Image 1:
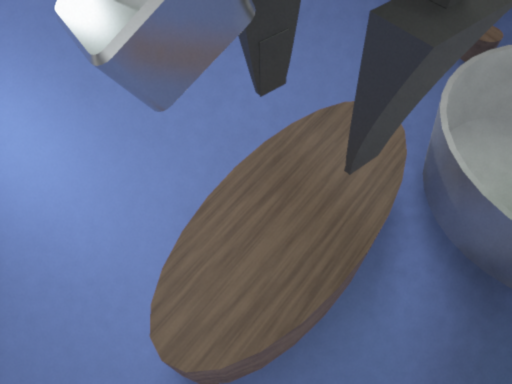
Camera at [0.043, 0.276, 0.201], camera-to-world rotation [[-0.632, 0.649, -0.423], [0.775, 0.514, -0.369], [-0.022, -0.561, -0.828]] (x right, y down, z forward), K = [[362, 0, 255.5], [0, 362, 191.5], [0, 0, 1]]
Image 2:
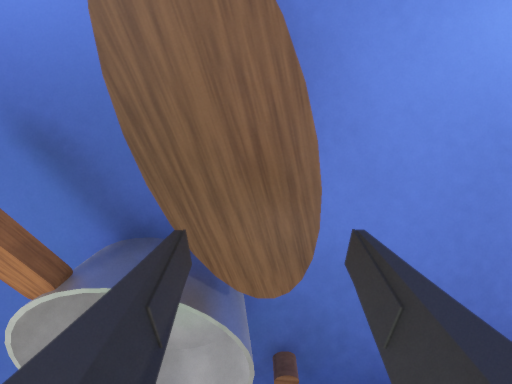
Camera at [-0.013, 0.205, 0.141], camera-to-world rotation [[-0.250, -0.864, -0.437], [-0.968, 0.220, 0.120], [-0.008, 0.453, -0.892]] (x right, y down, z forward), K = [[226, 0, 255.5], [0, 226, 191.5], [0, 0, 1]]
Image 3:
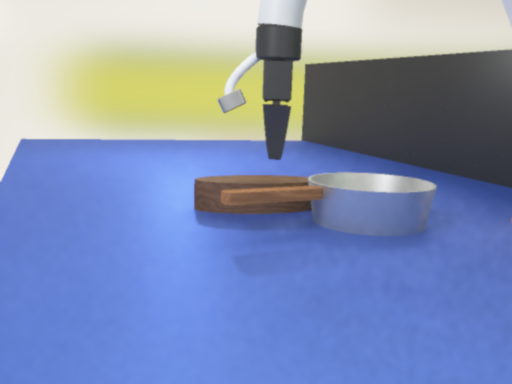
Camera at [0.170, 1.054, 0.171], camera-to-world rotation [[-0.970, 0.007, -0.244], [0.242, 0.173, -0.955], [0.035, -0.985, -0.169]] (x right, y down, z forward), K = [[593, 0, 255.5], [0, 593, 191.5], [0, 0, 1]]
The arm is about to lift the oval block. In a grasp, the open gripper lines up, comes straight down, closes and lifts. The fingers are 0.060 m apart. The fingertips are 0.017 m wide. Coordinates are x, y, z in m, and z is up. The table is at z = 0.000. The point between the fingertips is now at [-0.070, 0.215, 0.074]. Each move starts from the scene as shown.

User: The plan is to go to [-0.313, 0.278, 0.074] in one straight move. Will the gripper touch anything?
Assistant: No

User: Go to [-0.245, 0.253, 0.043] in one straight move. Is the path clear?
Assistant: No
